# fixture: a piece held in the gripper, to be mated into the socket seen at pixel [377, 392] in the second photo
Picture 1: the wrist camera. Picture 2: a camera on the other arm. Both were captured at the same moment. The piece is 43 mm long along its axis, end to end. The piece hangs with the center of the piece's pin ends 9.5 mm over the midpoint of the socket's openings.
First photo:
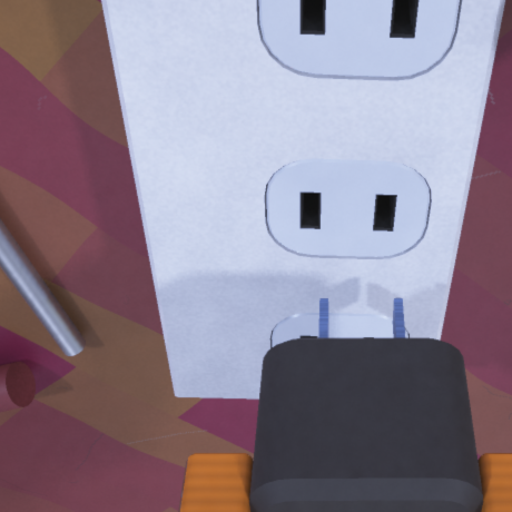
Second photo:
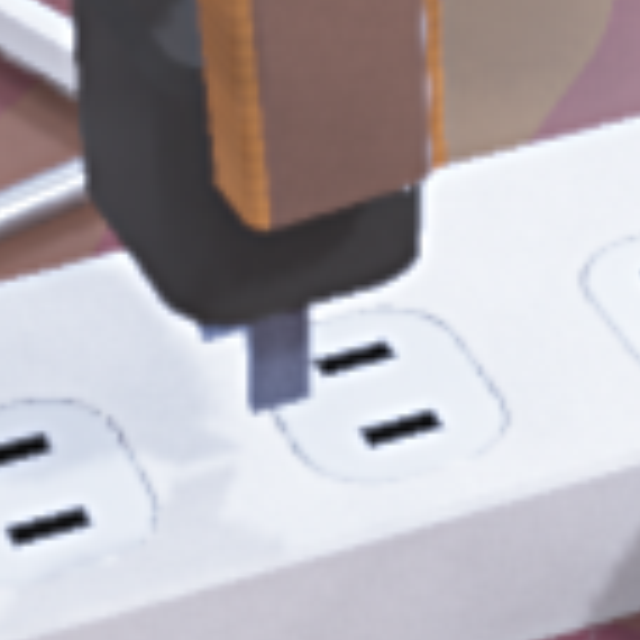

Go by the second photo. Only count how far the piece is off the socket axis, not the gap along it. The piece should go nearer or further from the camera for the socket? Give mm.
Further, 8 mm.
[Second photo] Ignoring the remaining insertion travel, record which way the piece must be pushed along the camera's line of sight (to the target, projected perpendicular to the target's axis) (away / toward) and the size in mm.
Away, 8 mm
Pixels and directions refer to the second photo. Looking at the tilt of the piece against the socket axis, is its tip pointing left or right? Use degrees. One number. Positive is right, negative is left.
-2
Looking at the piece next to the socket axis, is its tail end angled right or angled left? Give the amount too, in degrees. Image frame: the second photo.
2 degrees right
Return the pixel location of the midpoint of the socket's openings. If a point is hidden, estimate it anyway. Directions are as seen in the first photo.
[347, 212]
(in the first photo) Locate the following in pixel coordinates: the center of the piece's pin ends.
[360, 309]
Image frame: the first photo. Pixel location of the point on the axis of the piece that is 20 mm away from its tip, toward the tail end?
[362, 403]
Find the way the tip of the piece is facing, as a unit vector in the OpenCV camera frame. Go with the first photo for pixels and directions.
[-0.01, -0.68, 0.74]
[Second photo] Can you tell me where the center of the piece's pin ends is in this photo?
[254, 369]
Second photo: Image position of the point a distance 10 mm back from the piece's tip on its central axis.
[252, 284]
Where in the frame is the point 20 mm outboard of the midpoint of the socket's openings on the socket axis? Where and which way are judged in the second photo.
[373, 229]
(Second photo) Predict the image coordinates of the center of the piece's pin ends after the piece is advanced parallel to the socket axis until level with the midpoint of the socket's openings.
[259, 444]
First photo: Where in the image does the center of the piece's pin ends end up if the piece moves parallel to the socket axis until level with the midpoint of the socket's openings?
[360, 269]
